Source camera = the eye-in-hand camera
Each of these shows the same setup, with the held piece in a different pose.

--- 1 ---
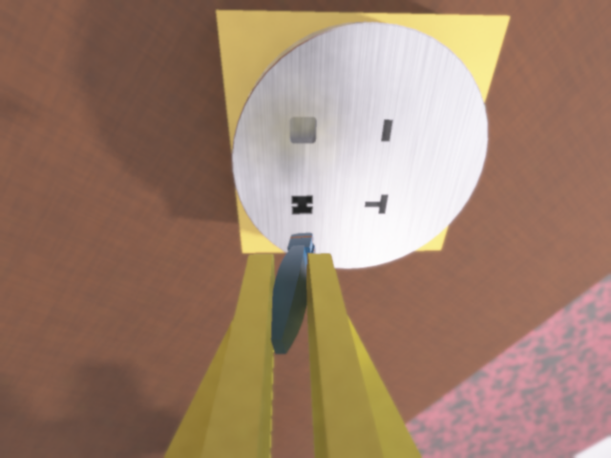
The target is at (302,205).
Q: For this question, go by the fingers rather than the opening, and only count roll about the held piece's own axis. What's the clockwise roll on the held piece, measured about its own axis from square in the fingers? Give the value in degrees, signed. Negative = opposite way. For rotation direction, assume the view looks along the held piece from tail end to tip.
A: -10.1
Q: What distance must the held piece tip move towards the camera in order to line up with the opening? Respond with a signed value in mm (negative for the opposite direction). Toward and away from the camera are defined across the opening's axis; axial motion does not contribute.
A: -1.2
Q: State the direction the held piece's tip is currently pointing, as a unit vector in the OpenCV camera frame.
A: [0.13, -0.54, 0.83]
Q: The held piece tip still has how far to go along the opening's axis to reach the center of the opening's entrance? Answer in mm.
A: 20.0 mm

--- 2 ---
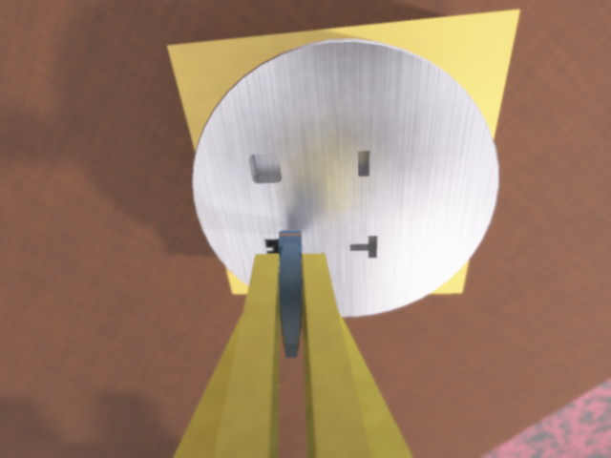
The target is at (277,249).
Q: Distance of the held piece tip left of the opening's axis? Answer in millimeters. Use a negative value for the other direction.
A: -2.1
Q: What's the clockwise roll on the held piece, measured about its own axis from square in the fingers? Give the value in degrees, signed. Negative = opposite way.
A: 0.0
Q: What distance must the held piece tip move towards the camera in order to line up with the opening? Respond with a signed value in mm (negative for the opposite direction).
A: -7.1
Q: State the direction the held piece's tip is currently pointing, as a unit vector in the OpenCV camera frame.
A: [-0.04, -0.59, 0.81]
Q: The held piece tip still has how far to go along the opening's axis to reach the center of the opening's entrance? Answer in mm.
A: 2.1 mm

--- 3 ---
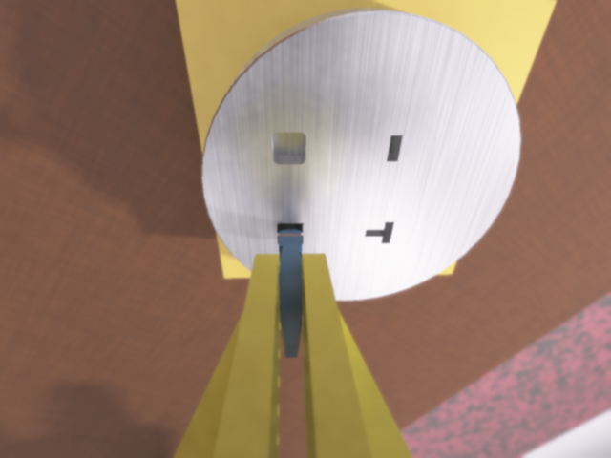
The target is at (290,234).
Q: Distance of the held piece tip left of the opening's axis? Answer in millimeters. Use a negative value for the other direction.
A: 0.0
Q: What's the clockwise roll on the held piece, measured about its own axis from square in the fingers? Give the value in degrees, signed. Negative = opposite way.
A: 0.0
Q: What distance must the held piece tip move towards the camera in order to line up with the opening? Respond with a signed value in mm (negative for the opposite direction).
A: 0.0
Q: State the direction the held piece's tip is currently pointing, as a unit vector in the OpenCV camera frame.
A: [-0.04, -0.59, 0.81]
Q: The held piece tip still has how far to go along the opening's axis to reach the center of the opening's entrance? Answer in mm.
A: 0.2 mm

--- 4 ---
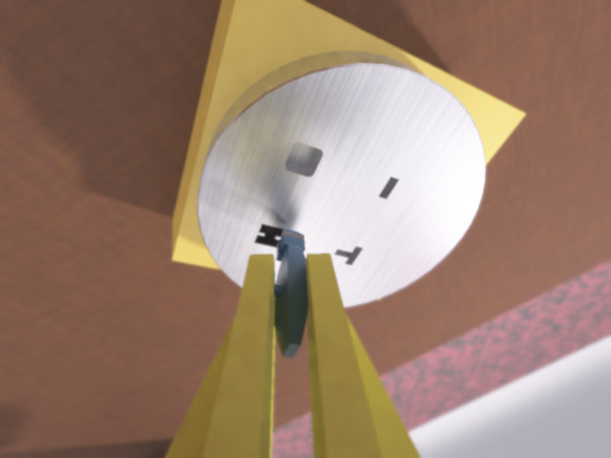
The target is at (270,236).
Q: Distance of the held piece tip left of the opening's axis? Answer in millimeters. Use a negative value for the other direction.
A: -5.3
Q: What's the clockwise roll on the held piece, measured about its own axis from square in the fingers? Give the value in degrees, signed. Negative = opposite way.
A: 19.9
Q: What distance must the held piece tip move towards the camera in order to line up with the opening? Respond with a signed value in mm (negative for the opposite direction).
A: -1.3
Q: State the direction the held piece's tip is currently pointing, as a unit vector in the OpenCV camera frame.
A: [-0.04, -0.59, 0.81]
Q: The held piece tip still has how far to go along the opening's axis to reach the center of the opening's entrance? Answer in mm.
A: 1.8 mm

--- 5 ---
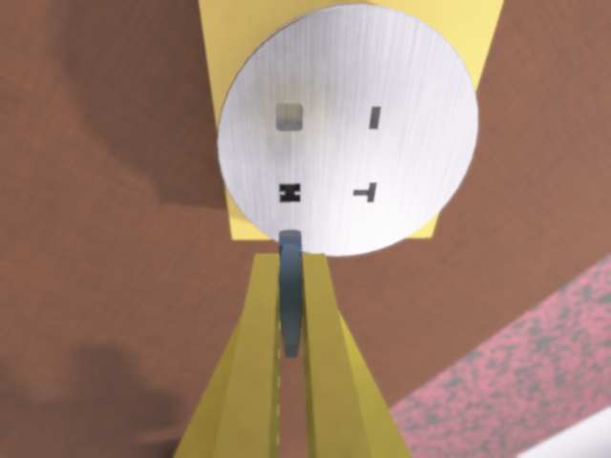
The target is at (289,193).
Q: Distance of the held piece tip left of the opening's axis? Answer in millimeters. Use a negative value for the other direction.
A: 0.1
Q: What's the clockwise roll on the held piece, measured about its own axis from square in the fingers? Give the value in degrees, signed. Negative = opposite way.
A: 0.0
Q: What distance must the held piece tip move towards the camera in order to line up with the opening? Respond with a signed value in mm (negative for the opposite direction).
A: 0.3
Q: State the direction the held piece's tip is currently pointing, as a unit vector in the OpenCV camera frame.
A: [-0.04, -0.59, 0.81]
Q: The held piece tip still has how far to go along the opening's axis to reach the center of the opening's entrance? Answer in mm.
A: 21.0 mm

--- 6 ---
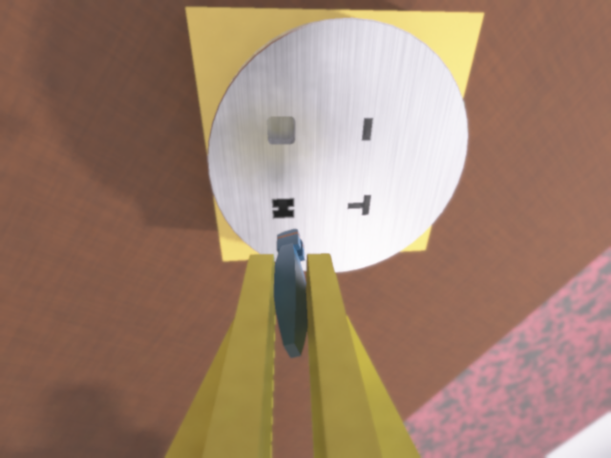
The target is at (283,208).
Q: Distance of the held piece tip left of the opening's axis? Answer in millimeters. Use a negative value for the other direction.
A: -1.2
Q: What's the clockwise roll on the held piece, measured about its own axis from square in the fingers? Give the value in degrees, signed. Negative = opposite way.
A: -17.8
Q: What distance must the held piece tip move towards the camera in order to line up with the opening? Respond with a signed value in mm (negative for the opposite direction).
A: -0.8
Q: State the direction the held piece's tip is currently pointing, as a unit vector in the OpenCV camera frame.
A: [-0.04, -0.59, 0.81]
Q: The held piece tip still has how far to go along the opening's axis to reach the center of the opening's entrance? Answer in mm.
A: 16.1 mm

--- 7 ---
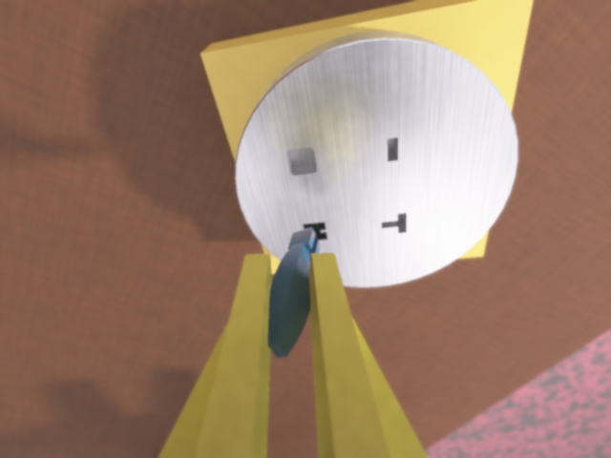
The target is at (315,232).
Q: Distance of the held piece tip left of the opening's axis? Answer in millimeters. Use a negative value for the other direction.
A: 1.9
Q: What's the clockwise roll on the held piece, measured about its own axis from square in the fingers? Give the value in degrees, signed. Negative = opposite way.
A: -24.1
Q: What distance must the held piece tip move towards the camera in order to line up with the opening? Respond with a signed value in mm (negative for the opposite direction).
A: -8.6
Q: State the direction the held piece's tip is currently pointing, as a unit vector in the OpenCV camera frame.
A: [0.17, -0.60, 0.78]
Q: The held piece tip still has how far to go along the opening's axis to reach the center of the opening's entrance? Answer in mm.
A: 12.2 mm

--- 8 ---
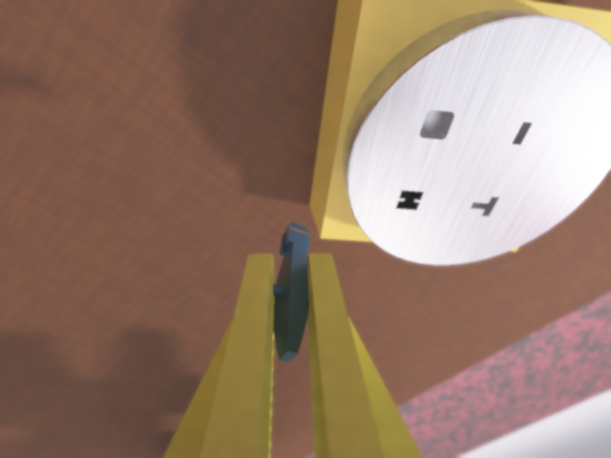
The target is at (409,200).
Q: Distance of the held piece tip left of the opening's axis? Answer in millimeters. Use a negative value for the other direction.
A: 32.2
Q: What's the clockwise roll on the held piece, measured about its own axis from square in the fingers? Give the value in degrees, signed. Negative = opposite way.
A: 23.9
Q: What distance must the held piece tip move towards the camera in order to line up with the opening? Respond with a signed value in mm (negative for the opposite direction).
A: -12.5
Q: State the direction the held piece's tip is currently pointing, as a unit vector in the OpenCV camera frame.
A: [0.02, -0.69, 0.72]
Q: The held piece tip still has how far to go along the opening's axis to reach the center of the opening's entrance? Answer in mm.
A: 15.9 mm
